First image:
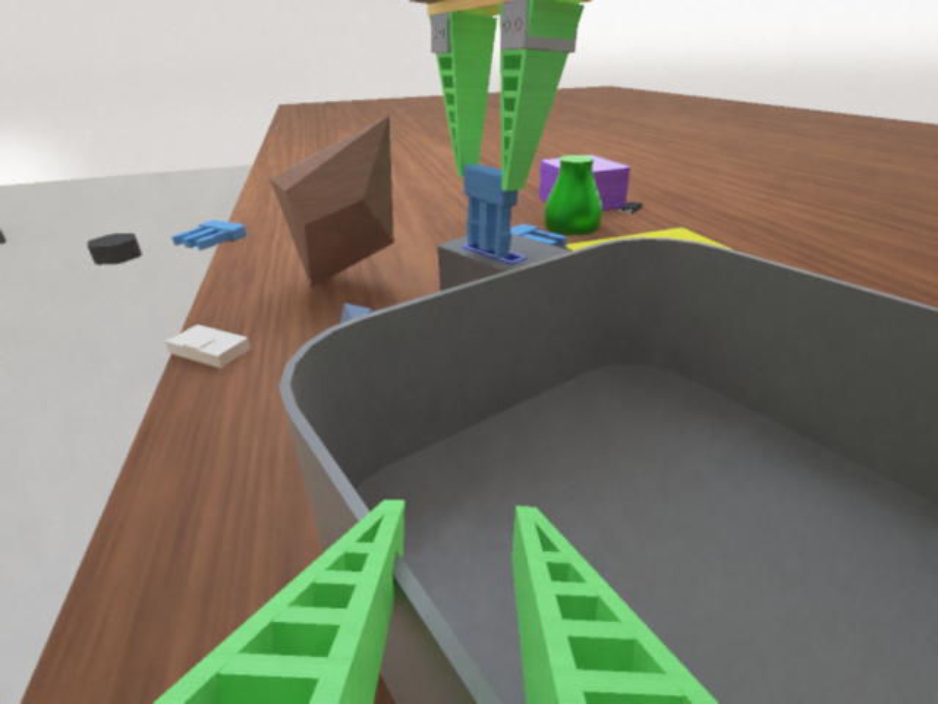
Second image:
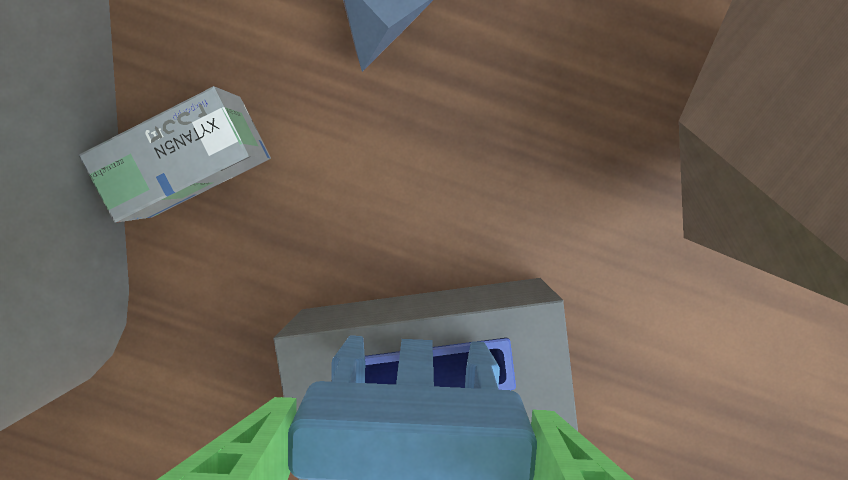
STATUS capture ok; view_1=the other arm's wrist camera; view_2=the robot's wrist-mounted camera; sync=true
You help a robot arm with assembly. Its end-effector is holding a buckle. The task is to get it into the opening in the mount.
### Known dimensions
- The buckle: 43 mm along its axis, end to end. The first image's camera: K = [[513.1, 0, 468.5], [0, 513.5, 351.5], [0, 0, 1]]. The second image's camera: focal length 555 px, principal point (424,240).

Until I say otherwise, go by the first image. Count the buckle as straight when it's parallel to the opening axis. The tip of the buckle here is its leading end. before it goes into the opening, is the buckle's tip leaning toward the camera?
yes
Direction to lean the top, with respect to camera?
Toward the camera.
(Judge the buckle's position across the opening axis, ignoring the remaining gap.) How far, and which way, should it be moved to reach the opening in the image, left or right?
3.3 mm right
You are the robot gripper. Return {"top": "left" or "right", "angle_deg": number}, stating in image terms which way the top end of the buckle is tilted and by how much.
{"top": "right", "angle_deg": 2}
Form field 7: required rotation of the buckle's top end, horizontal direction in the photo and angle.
Left, 2°
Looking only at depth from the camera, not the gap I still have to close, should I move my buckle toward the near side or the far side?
Toward the far side.
